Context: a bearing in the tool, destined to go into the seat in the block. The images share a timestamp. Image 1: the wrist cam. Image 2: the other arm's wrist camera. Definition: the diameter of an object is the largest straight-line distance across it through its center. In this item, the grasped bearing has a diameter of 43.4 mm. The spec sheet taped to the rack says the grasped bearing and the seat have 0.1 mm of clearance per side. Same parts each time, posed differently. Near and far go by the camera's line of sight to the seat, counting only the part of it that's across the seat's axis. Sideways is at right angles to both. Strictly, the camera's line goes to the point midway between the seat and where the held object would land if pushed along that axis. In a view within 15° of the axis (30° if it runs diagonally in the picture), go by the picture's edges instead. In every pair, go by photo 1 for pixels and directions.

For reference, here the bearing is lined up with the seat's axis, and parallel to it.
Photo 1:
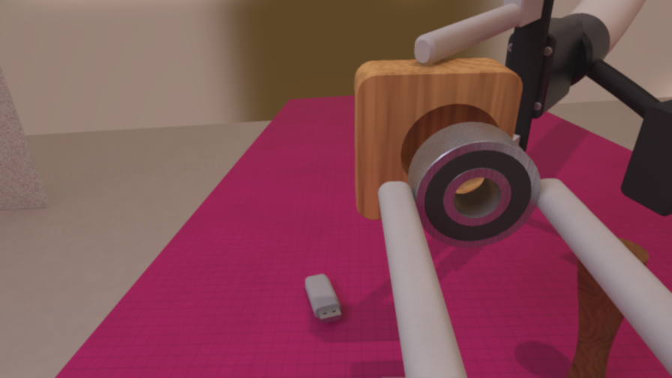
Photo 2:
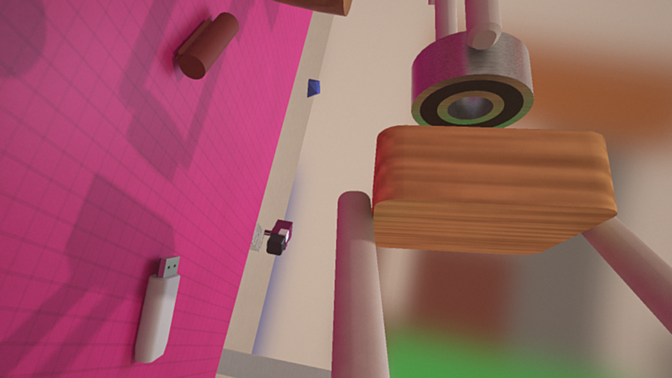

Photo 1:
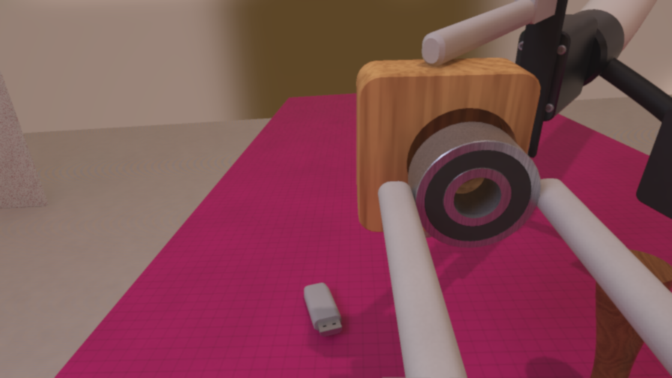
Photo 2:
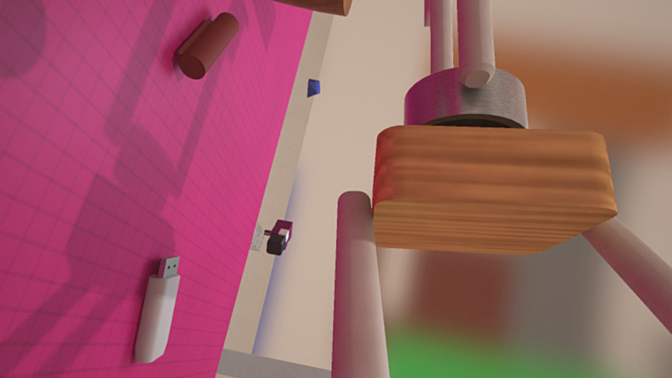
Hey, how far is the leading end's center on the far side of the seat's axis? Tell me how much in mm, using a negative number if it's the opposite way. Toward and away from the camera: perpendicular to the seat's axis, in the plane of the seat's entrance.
2
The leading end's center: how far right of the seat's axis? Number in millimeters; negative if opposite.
-2
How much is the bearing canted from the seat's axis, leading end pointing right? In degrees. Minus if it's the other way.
0
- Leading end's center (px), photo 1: (463, 175)
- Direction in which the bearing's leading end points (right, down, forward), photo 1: [0.01, -0.48, 0.88]

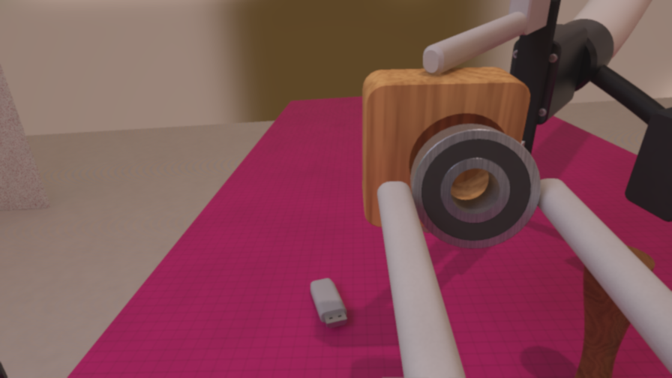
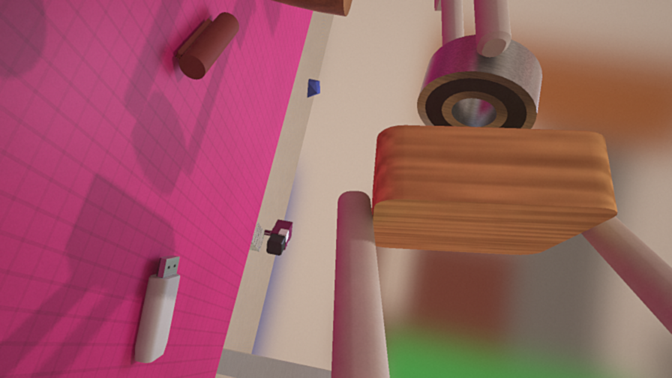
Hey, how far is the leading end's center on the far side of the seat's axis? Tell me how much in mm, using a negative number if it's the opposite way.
-3
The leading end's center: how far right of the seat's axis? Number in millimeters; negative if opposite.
-1
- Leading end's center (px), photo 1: (466, 179)
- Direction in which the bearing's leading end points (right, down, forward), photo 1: [0.14, -0.25, 0.96]

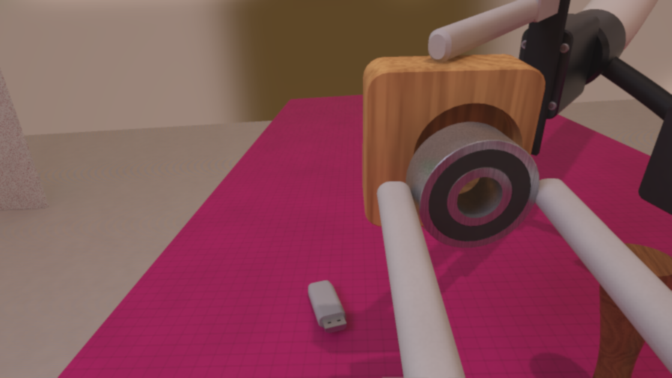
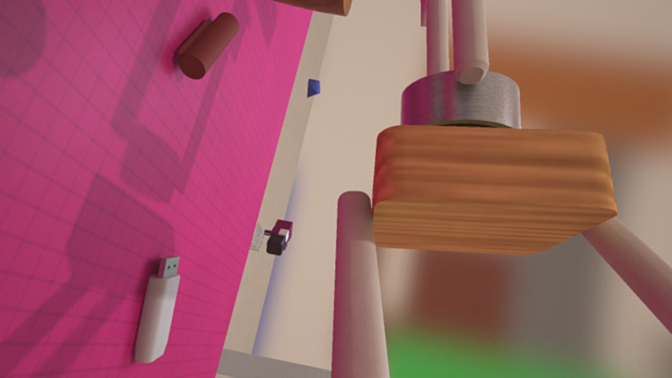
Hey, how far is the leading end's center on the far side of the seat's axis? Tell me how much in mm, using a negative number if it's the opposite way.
1
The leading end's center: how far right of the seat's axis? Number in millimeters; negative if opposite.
-6
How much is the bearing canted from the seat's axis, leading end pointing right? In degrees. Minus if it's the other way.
-6
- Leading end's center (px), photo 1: (460, 175)
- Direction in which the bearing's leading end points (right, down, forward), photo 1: [-0.11, -0.47, 0.88]

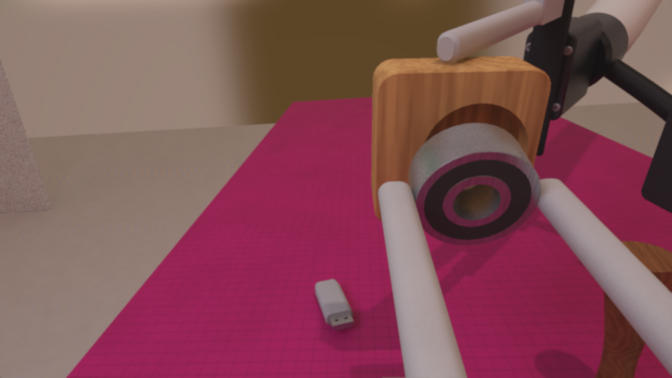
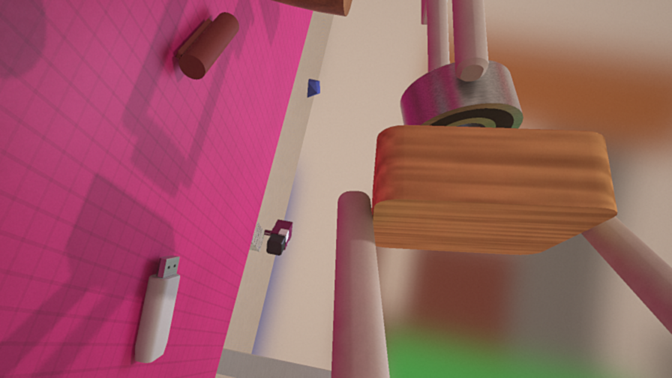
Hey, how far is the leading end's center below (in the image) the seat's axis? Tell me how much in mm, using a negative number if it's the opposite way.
1
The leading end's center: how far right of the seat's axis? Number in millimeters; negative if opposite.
-8
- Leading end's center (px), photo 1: (464, 172)
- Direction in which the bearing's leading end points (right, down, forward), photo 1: [0.01, -0.62, 0.78]
